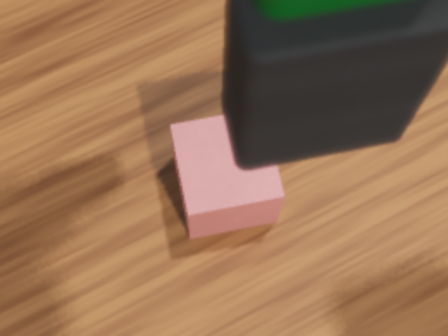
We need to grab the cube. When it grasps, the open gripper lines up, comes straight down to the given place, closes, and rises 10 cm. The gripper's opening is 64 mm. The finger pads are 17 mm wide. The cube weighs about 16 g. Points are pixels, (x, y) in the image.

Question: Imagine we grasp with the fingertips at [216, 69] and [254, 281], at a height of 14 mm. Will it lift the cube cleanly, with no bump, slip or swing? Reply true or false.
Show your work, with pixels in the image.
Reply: Way in: clear.
The fingers overlap it by 12 mm from their tips.
Width at the pads: 26 mm
Once gripped, the pads press on it head-on.
Weight: about 16 g
Center of mass: [225, 175], 3 mm horizontally from the middle of where it's gripped
The pads can hold that.
Answer: true
